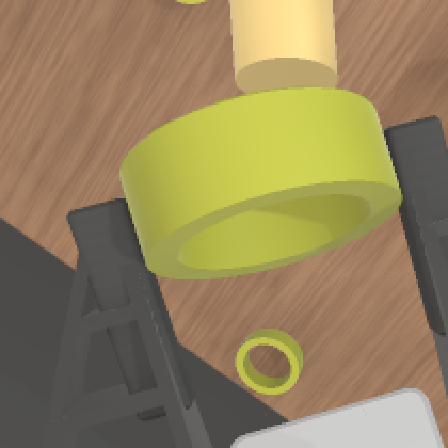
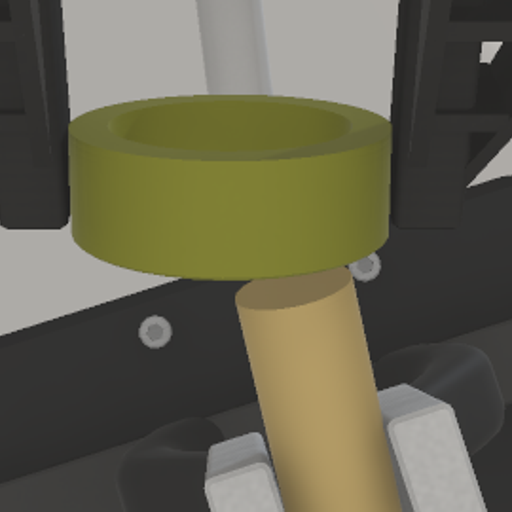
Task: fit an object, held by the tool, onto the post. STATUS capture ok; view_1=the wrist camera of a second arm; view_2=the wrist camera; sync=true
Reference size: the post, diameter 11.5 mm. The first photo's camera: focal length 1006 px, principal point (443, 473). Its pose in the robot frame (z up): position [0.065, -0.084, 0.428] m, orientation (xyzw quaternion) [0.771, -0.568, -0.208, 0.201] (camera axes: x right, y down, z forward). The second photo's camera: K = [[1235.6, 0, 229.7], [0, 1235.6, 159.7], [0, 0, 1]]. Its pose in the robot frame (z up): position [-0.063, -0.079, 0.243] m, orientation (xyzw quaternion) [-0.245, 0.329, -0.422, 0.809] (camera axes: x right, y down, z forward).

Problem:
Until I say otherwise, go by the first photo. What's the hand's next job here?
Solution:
Swing the object's rear end 13 degrees to the left, pivoting on its leading end. Move the object 4.5 mm to the right. Then push it straight on.
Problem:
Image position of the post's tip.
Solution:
(286, 80)
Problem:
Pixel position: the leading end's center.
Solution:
(250, 148)
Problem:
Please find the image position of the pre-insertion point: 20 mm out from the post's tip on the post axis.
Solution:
(298, 256)
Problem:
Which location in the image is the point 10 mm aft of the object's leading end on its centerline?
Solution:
(276, 232)
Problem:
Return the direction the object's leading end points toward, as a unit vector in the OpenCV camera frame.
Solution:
[-0.29, -0.96, 0.00]
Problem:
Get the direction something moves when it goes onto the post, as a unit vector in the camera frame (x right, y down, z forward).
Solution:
[-0.07, -1.00, 0.03]
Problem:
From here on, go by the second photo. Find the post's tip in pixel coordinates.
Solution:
(293, 286)
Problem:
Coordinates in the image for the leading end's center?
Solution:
(230, 229)
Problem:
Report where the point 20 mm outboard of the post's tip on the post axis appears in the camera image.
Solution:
(248, 85)
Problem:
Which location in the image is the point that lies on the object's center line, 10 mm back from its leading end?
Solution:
(230, 125)
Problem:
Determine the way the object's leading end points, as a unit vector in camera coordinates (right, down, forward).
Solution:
[0.00, 0.97, 0.23]
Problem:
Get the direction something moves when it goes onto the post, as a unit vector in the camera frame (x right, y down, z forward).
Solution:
[0.22, 0.95, 0.22]
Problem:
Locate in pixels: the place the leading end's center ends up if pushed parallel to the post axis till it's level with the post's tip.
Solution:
(246, 300)
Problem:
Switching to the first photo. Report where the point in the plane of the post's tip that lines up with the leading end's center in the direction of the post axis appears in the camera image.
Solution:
(246, 86)
